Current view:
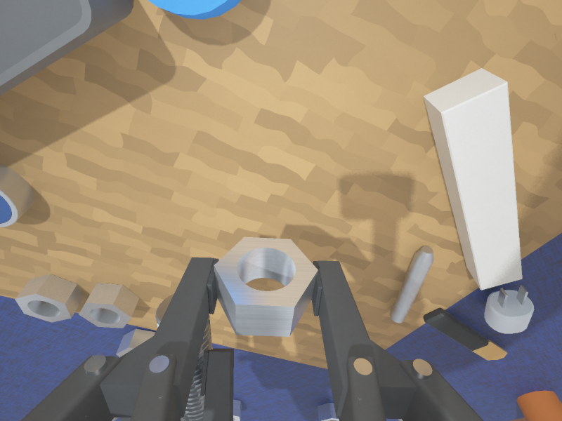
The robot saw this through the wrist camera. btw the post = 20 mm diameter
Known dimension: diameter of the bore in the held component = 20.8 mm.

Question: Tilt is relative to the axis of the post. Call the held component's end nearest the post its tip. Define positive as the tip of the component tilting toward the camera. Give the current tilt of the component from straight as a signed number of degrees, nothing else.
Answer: -8

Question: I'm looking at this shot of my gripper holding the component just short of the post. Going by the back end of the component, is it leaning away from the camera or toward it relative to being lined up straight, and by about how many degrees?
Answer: Toward the camera, 8°

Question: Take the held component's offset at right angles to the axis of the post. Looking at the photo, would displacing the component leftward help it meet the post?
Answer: Yes
